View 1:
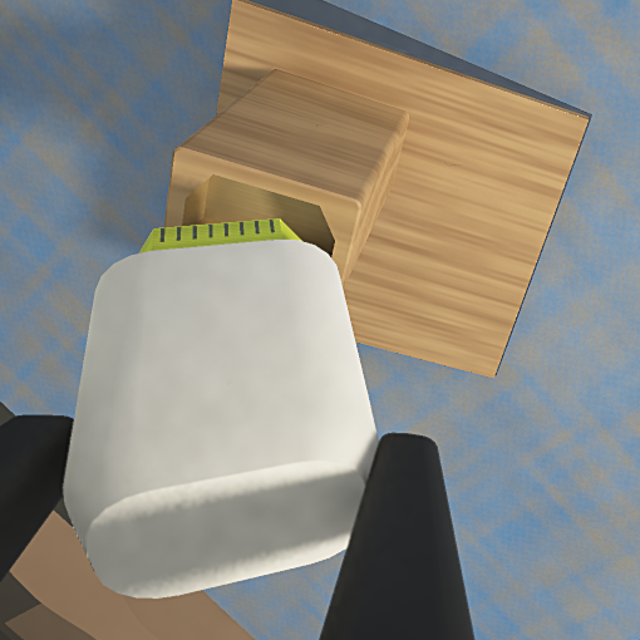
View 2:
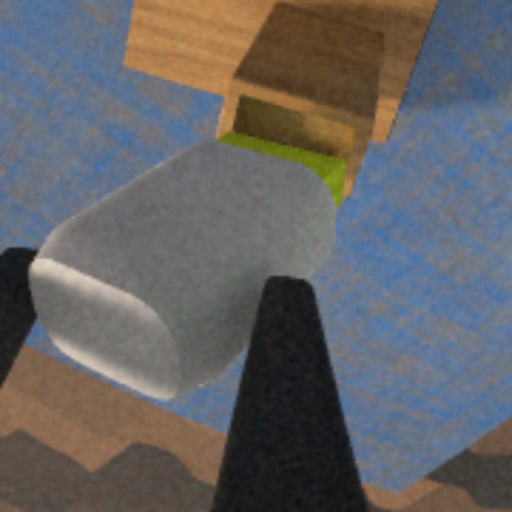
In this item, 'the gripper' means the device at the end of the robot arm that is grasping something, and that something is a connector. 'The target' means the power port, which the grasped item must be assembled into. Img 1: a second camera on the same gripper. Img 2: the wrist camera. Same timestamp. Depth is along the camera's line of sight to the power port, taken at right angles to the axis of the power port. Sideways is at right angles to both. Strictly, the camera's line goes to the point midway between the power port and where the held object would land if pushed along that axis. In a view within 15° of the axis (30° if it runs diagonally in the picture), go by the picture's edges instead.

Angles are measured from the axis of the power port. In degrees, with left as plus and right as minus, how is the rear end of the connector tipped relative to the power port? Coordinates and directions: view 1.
-20°
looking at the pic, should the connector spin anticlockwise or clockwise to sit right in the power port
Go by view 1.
clockwise
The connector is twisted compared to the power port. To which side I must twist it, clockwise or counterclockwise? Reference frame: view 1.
Clockwise
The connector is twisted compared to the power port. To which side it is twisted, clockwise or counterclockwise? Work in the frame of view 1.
Counterclockwise
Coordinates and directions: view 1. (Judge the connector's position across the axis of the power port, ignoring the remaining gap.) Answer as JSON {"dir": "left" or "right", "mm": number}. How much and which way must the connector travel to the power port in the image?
{"dir": "right", "mm": 1.1}
